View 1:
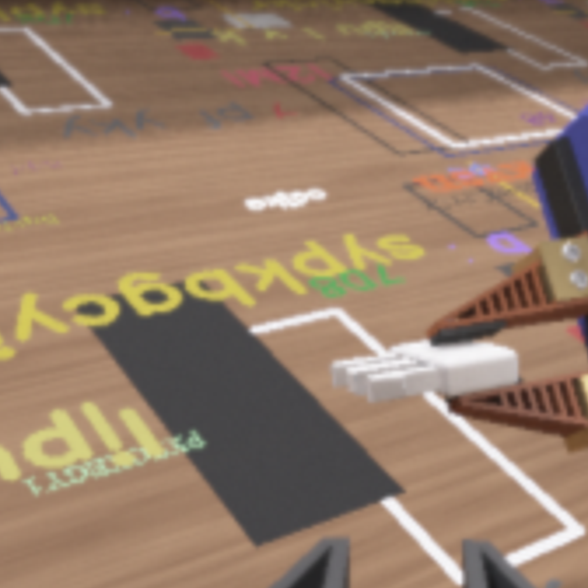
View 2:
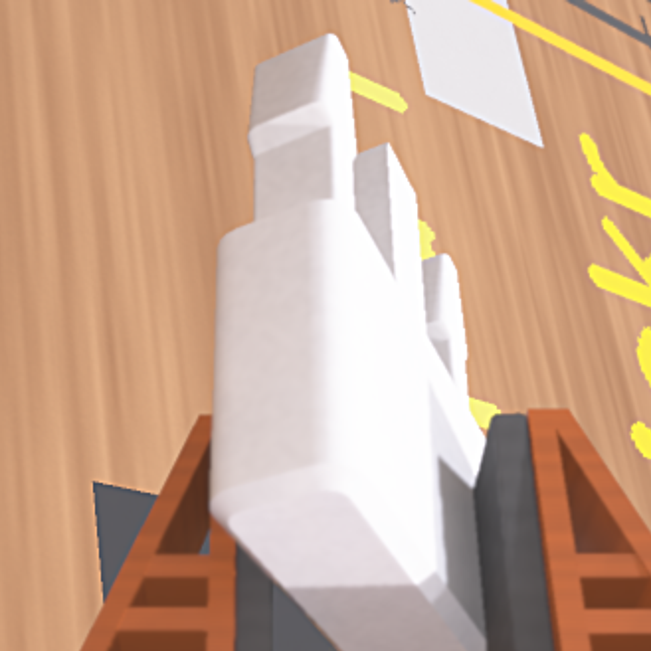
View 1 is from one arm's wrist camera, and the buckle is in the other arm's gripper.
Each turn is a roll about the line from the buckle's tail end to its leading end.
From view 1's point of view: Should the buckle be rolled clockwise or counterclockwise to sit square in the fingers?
counterclockwise
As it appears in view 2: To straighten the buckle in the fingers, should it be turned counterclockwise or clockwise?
clockwise
